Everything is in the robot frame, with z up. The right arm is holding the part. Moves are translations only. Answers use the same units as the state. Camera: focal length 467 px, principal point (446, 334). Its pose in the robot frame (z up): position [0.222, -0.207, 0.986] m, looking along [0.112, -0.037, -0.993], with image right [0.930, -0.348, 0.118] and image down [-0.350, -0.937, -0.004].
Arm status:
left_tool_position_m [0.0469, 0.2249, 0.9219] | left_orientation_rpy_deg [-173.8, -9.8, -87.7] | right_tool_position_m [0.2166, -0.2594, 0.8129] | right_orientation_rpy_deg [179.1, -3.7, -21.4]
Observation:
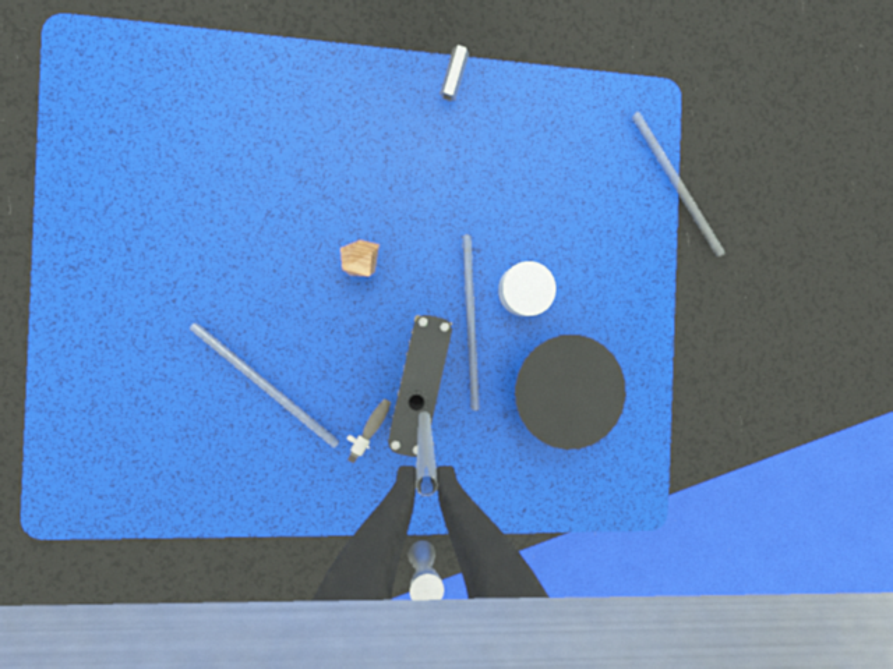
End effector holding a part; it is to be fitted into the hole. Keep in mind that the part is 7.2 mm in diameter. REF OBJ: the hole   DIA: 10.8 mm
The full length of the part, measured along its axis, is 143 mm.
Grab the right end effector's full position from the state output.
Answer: [0.2166, -0.2594, 0.8129]
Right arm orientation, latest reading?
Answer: [179.1, -3.7, -21.4]
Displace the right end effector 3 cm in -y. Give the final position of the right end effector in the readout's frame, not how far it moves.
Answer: [0.2166, -0.2894, 0.8129]
